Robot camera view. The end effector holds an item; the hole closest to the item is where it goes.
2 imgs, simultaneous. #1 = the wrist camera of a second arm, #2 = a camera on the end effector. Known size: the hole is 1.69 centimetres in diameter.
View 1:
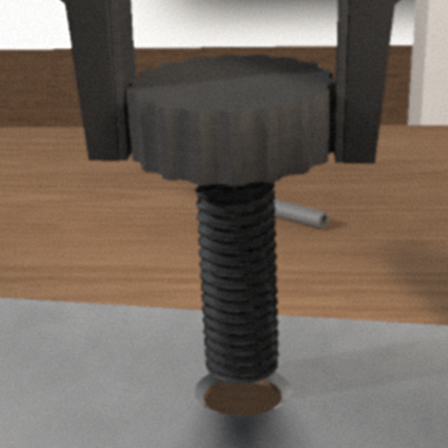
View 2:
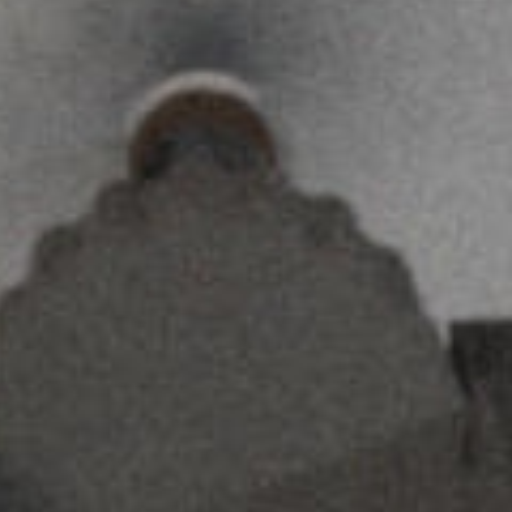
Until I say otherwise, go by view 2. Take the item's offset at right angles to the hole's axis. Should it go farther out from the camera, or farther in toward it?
Farther in toward the camera, 1.2 mm.

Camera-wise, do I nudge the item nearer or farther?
nearer

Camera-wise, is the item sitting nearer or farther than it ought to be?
farther

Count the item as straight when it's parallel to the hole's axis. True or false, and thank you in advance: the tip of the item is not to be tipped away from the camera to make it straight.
True
